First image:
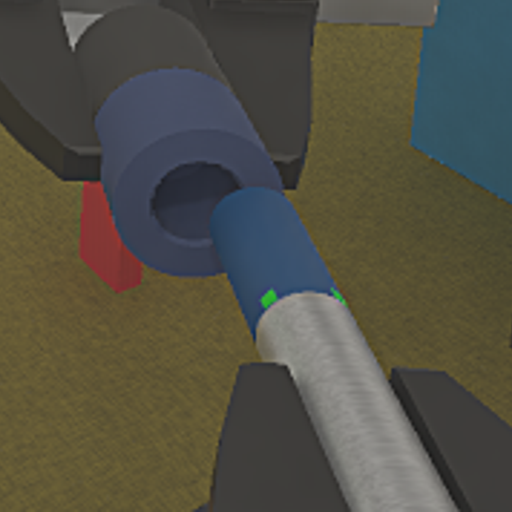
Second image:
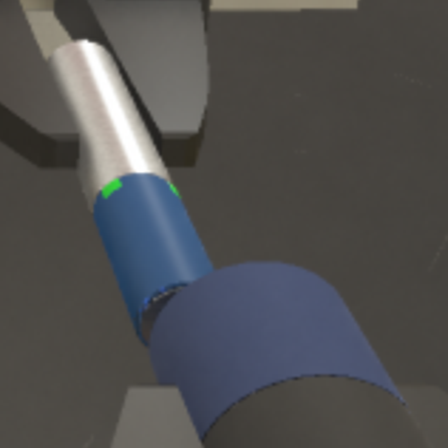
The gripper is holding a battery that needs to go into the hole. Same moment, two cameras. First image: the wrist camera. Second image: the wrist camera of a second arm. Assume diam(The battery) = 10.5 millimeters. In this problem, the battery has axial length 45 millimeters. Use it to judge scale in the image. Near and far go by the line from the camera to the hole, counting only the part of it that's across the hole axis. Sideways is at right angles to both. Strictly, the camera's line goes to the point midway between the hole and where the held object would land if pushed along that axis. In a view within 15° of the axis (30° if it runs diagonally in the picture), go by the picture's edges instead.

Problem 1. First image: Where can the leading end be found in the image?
(252, 222)
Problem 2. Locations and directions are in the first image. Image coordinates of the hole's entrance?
(198, 204)
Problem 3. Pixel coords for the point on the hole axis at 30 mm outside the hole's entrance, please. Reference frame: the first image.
(290, 415)
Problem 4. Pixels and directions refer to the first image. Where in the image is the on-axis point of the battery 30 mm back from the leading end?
(357, 443)
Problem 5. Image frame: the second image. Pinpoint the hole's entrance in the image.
(248, 339)
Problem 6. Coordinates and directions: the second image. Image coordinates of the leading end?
(184, 322)
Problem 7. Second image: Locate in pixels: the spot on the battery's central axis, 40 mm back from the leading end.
(85, 87)
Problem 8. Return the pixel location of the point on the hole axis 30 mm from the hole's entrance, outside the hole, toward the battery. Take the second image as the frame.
(153, 145)
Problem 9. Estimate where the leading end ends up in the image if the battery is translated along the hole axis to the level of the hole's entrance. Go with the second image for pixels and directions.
(193, 342)
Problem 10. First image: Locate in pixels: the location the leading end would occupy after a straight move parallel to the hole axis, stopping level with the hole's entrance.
(245, 209)
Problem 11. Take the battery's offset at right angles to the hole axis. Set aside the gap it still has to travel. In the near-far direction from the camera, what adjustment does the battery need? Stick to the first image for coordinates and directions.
Move it nearer the camera.
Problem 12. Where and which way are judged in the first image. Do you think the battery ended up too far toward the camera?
No
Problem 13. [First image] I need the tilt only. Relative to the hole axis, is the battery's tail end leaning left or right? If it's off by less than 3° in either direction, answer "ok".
ok
